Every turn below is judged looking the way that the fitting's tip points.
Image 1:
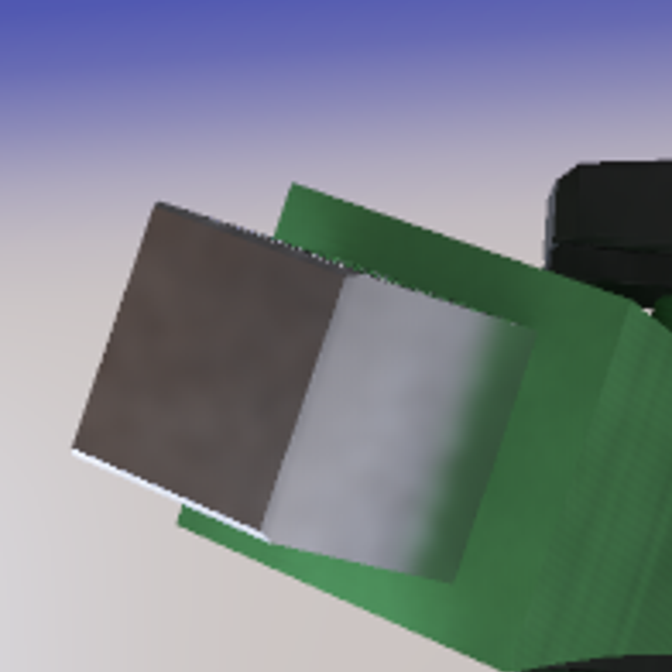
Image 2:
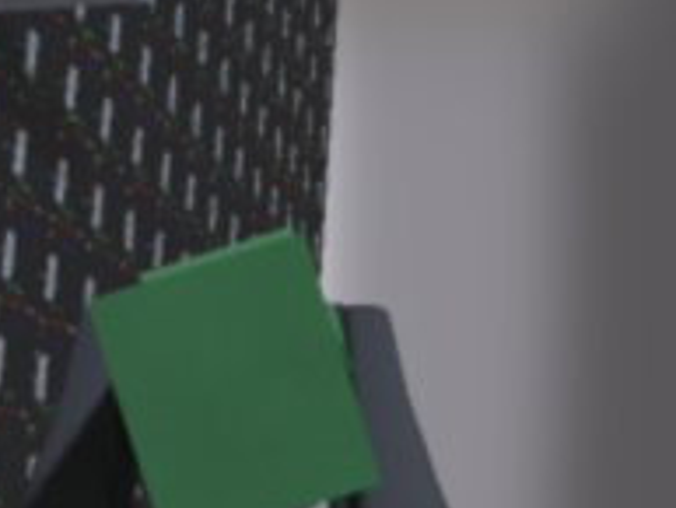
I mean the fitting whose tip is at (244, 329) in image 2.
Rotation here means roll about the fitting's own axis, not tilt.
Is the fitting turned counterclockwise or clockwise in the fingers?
Counterclockwise

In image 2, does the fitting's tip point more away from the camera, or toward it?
Away

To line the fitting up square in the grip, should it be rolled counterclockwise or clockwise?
Clockwise
